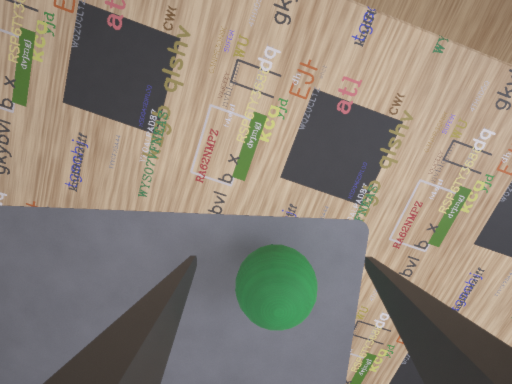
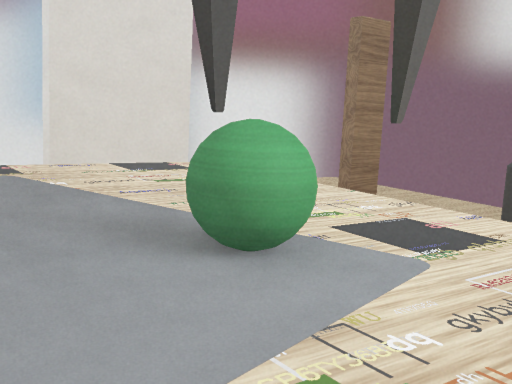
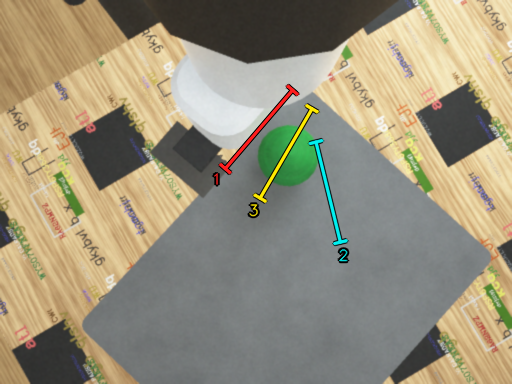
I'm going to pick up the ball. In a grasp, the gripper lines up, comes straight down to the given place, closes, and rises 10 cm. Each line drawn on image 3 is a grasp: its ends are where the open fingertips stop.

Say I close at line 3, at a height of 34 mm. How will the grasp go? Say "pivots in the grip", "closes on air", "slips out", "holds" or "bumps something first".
holds
